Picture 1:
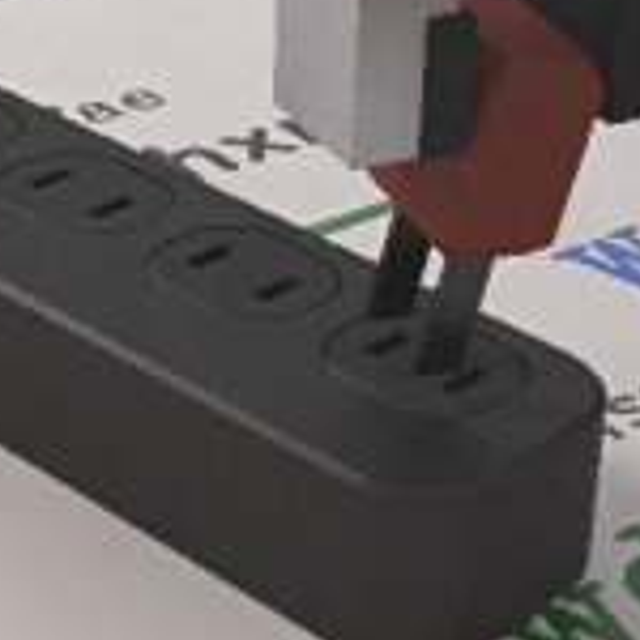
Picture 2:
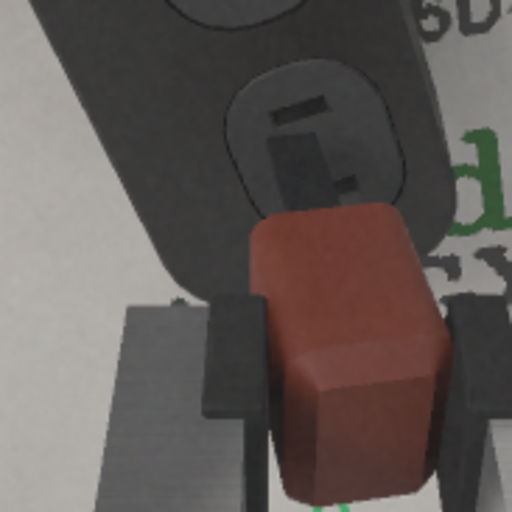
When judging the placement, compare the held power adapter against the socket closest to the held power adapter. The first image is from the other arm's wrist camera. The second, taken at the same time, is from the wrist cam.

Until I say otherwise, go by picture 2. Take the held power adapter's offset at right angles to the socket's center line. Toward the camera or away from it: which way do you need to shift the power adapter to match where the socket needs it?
Toward
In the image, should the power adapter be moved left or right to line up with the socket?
Right
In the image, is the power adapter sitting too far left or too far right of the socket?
Left
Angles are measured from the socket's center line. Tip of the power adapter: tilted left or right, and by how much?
Left by 10°
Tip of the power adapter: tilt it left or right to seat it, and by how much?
Right by 10°
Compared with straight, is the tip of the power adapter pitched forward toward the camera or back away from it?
The tip is pitched forward toward the camera.
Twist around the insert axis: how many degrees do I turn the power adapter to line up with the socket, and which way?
19°, counterclockwise
